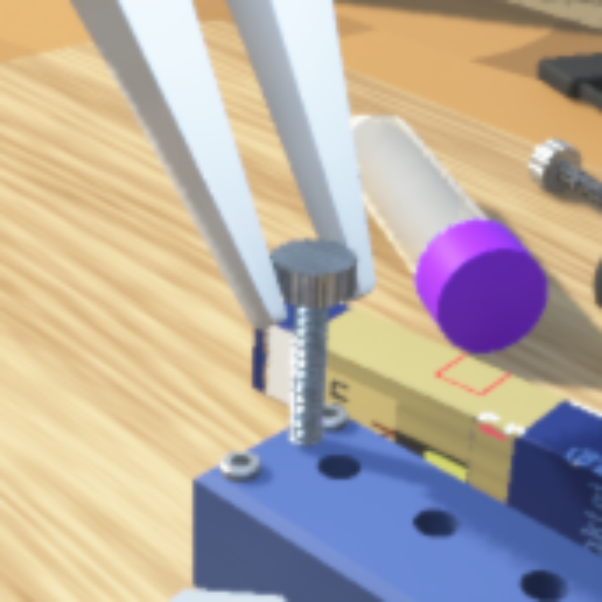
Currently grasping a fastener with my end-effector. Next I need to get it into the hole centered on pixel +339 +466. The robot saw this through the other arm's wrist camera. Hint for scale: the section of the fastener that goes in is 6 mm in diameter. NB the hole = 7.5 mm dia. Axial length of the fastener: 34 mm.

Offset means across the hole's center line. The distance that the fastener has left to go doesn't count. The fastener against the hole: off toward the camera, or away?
away
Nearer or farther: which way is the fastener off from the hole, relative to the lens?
Farther
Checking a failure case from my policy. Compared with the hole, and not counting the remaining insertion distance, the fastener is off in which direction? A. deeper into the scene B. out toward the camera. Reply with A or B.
A
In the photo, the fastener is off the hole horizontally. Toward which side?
The left side
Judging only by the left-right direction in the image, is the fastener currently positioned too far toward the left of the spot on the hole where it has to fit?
Yes
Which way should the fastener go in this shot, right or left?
It should go right.
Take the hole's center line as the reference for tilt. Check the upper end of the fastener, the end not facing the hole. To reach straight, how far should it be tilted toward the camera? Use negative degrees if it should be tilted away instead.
3°
